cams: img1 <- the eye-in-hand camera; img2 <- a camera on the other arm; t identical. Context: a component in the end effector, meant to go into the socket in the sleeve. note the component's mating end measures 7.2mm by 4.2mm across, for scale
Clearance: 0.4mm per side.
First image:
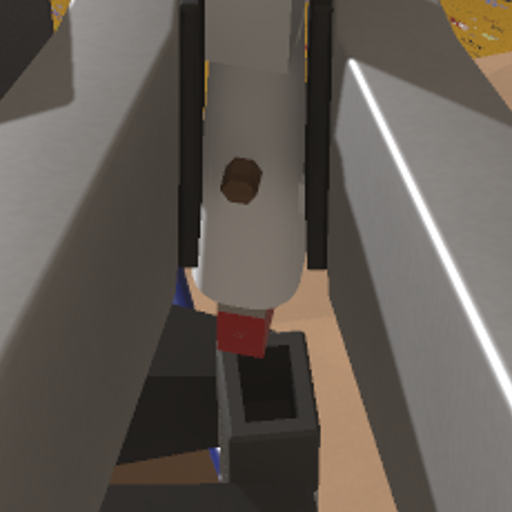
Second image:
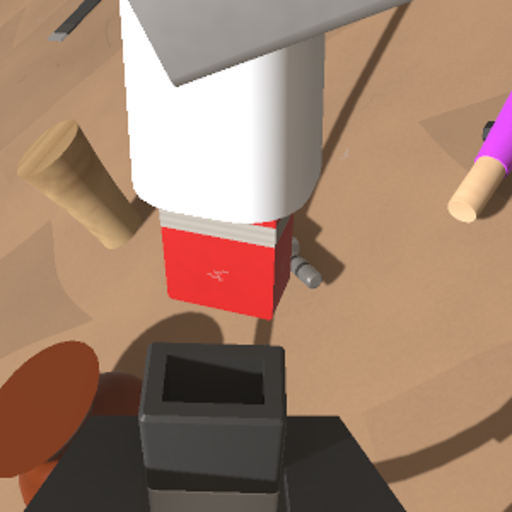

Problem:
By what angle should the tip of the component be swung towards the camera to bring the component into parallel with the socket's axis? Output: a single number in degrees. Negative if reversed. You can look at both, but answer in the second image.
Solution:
-2
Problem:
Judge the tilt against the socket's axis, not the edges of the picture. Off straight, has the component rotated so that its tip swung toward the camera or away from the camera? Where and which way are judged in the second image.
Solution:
Toward the camera
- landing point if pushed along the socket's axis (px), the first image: (248, 395)
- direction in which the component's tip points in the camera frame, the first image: [0.00, 0.75, 0.66]
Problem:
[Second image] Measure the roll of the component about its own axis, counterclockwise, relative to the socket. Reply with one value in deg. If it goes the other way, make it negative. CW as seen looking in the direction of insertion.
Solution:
-17
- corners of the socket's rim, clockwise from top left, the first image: (235, 349), (288, 344), (299, 417), (245, 422)
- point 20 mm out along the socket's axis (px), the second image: (213, 162)
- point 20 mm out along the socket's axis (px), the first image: (267, 252)
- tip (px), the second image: (229, 290)
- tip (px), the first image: (247, 323)
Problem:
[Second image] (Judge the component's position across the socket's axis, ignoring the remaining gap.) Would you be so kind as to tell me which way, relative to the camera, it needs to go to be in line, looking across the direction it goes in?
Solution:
Away from the camera
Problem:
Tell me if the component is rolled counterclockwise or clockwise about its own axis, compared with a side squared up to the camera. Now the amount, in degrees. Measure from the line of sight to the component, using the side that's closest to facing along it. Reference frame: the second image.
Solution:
clockwise, 20°
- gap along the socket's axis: 11.4 mm
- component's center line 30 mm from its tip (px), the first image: (255, 95)
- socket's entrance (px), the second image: (214, 378)
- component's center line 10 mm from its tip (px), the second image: (226, 157)
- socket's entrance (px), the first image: (267, 383)
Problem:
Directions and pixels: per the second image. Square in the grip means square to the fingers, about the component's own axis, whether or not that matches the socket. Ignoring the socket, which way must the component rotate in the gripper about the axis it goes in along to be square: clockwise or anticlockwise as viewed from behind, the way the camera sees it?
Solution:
anticlockwise
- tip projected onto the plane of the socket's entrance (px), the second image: (227, 397)
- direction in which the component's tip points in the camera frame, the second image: [0.03, 0.69, 0.73]
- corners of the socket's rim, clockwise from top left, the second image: (166, 354), (264, 357), (264, 404), (161, 401)
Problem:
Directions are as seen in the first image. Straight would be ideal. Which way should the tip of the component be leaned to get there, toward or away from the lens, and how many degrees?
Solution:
Away from the lens, 2°
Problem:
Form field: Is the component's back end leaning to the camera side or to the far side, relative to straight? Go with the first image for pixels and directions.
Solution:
The back end leans 2° to the far side.
